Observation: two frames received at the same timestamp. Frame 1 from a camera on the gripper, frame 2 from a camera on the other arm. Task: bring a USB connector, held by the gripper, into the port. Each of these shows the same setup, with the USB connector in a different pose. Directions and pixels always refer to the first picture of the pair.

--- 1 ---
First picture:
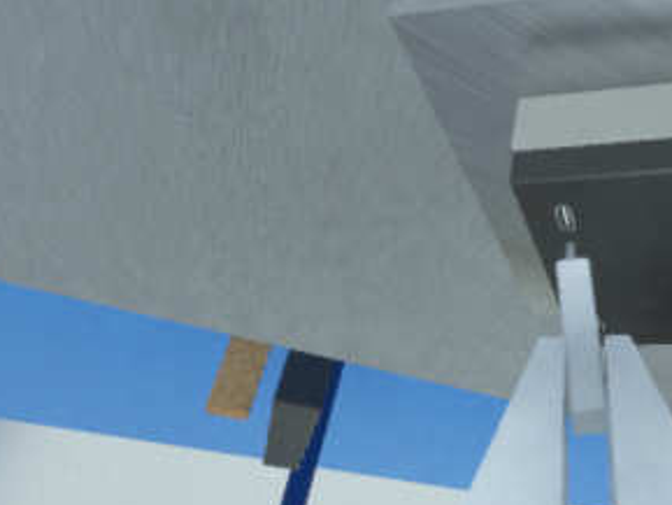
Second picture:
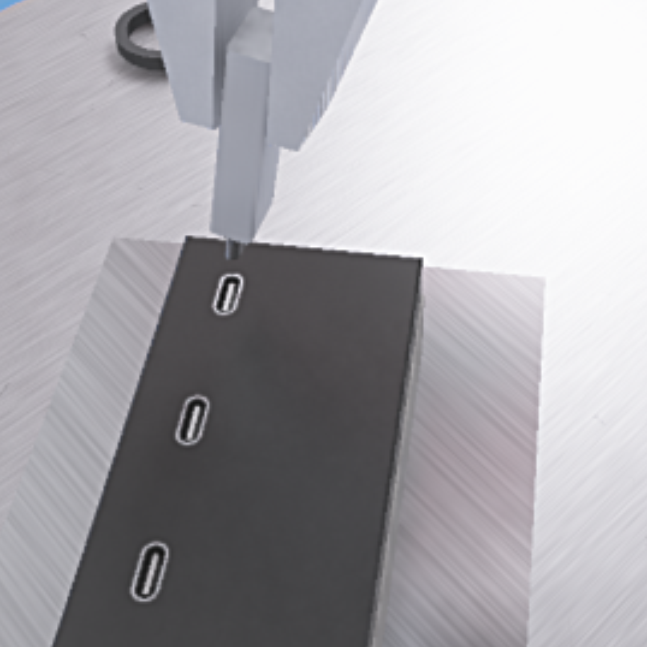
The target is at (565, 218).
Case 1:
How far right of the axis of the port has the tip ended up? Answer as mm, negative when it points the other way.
2.1
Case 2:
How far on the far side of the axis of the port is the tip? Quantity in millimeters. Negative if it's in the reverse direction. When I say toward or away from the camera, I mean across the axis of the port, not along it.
-1.8
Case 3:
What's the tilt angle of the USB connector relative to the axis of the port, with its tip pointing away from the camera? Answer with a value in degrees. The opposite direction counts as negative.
4.0
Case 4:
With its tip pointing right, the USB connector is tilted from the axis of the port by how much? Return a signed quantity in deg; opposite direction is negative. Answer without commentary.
-8.2
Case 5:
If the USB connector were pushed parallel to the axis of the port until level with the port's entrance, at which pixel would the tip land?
(573, 214)

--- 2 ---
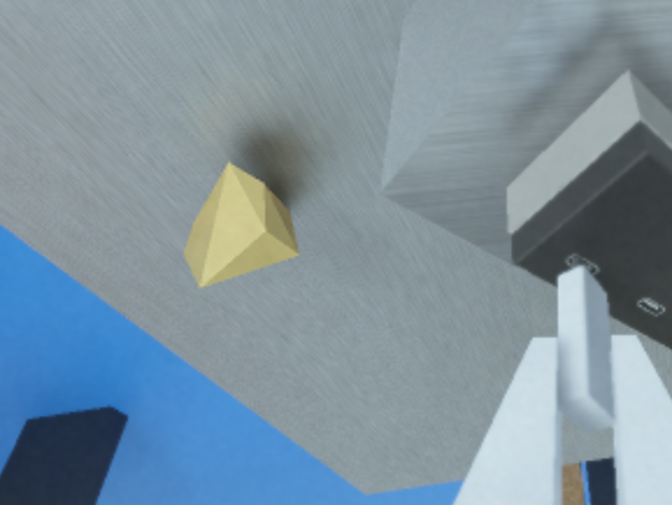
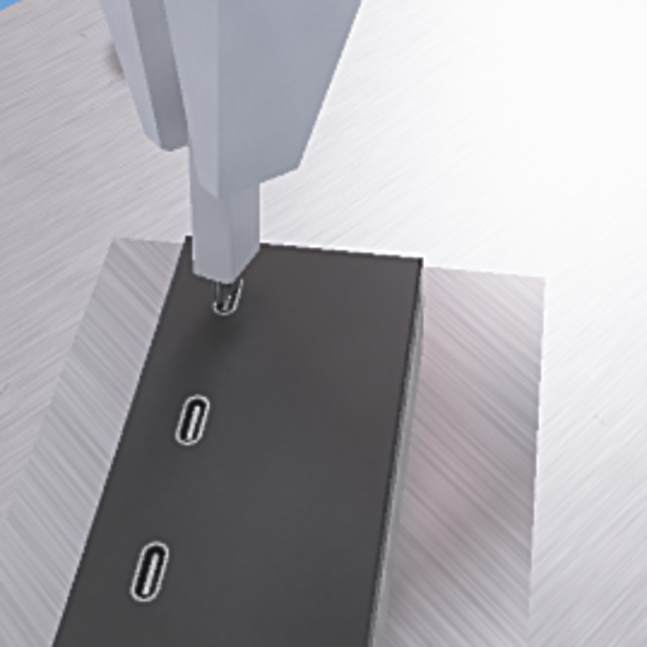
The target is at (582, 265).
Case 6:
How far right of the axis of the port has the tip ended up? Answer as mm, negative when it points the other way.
-0.1
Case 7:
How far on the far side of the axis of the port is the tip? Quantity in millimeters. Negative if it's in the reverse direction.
-0.1
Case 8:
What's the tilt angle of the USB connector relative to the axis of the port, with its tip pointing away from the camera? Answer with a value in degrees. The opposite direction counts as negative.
7.8
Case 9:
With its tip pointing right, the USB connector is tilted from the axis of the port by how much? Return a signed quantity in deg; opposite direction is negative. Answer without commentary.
3.9
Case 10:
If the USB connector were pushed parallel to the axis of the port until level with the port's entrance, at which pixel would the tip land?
(582, 265)

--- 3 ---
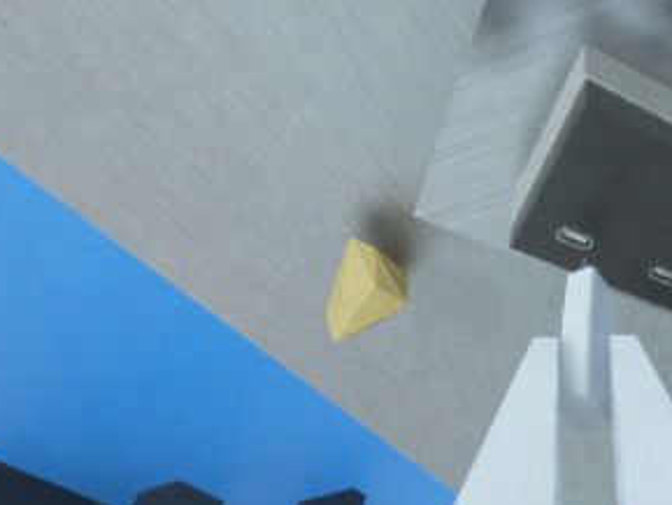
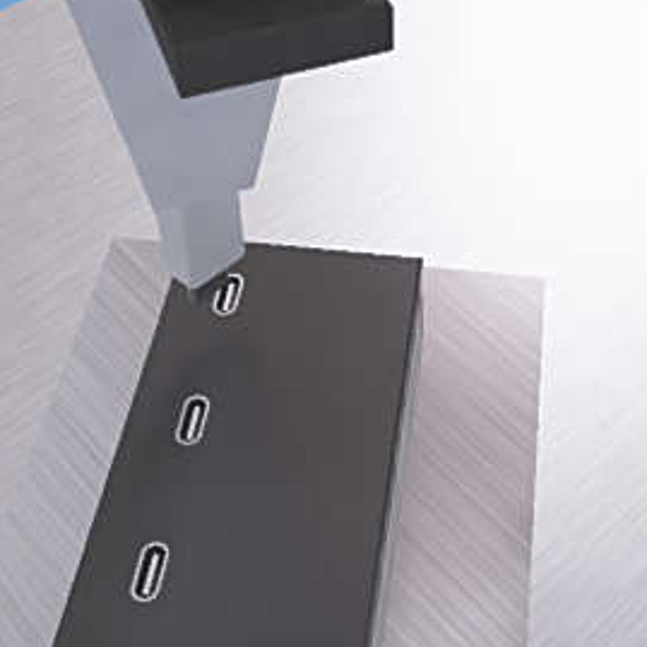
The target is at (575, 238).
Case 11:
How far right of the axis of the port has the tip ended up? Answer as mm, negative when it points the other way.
4.7
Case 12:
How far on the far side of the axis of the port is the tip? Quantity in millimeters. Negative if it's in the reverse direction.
3.9
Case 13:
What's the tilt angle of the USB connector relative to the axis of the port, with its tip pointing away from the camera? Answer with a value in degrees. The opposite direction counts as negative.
0.6
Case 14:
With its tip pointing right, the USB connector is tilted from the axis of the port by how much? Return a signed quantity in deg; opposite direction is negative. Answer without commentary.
2.8
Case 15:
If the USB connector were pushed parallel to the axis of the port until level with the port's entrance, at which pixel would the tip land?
(592, 250)

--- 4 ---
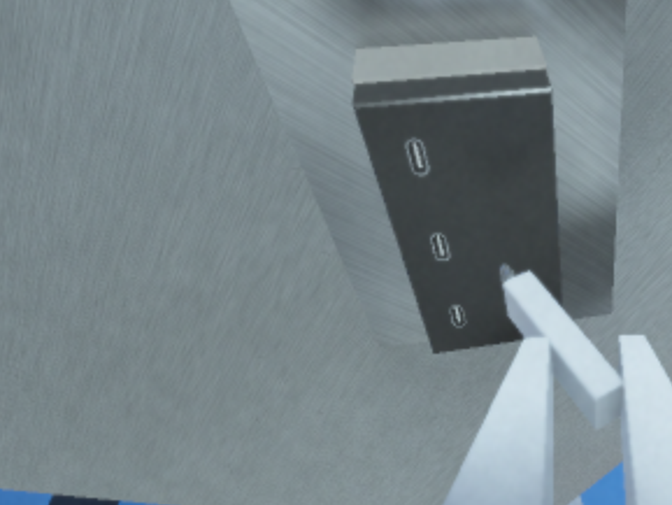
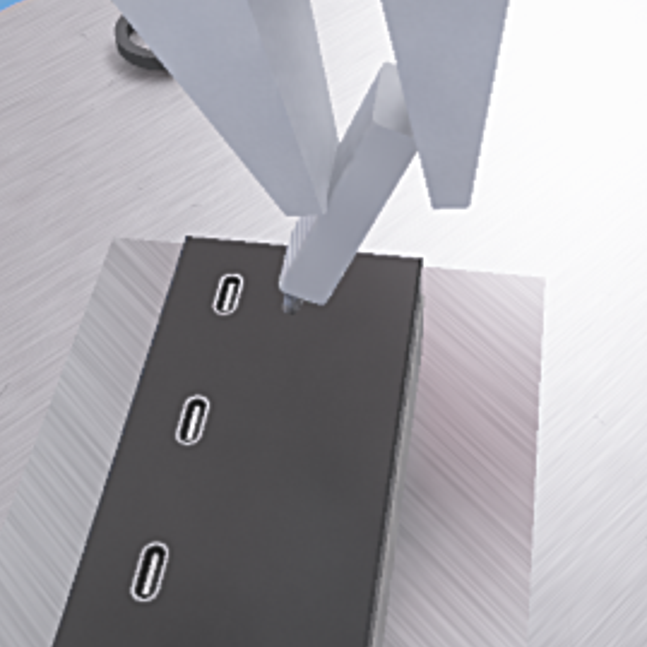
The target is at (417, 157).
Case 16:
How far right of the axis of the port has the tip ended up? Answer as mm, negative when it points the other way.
18.2
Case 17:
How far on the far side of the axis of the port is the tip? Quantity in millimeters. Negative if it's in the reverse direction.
18.7
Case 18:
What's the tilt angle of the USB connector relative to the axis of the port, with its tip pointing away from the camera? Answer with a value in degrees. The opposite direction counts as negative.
-0.1
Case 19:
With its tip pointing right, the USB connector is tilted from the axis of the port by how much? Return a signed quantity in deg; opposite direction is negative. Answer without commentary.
-21.8
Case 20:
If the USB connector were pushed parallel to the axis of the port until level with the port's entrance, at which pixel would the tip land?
(495, 216)
